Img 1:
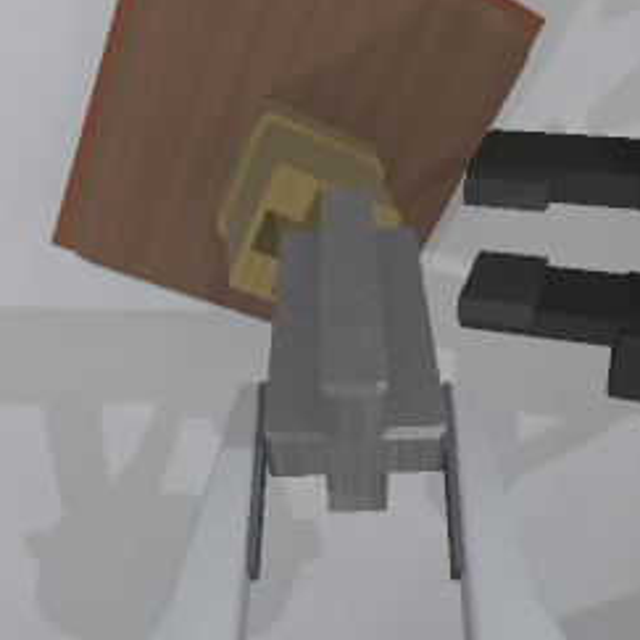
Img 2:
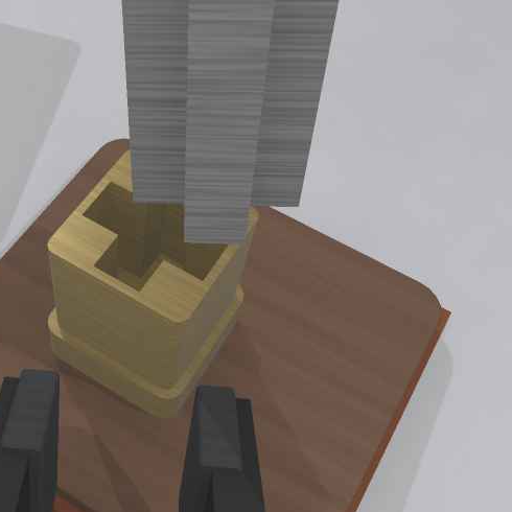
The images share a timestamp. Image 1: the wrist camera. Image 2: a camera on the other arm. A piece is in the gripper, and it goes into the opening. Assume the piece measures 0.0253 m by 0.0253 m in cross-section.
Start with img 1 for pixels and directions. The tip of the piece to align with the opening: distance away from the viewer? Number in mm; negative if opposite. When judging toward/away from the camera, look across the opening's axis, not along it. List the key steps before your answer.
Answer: Img 1: tip at (347, 246), opening at (314, 250)
Img 2: tip at (215, 190), opening at (155, 229)
Let g be the gap along the axis, d the offset away from img 1's camera, and s the offset to the right in img 1
s ≈ 6.8 mm
In img 1 it looks 1.0 mm out along the axis: 0.44 g + 0.9 d - 0.04 s = 1.0
In img 2 it looks 7.0 mm out along the axis: 0.6 g - 0.2 d - 0.78 s = 7.0
Solving: g = 18.0 mm, d = -7.4 mm
So: 7.4
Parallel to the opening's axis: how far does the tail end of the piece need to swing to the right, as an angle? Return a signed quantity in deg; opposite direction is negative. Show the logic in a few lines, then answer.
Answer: Tip at (347, 246)
50 mm back along its center line: (355, 421)
If it were straight, that would be at (401, 395)
The difference has a component of 52.4 px to the left
At about 6.9 px/mm, that's 52.4 / 6.9 = 7.6 mm
Its tail end leans asin(7.6 / 50) = 9° that way, so its tip points to the right
So: 9
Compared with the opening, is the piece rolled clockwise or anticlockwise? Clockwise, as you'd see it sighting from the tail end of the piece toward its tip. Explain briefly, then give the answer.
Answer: Across its tip, its midline runs from (288, 248) to (406, 244)
Matched to the opening, that would run from (293, 223) to (399, 268)
So it's rolled about 28° anticlockwise
So: anticlockwise
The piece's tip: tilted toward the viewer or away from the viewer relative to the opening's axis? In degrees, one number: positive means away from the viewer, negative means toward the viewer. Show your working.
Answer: If it were straight, the piece would be seen about 26° from end-on
It's seen about 30° from end-on
Its tail end leans 30 - 26 = 4° away from the viewer, so its tip points toward the viewer
So: -4
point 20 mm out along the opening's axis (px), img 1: (326, 294)
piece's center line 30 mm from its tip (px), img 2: (227, 10)
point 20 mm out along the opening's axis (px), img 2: (162, 154)
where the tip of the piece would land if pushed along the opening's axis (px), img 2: (201, 255)
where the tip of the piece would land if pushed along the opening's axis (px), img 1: (334, 209)
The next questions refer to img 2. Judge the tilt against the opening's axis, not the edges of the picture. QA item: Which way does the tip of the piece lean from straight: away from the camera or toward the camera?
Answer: The tip leans 8° toward the camera.
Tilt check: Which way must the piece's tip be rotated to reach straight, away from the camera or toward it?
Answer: The tip must be rotated 8° away from the camera.
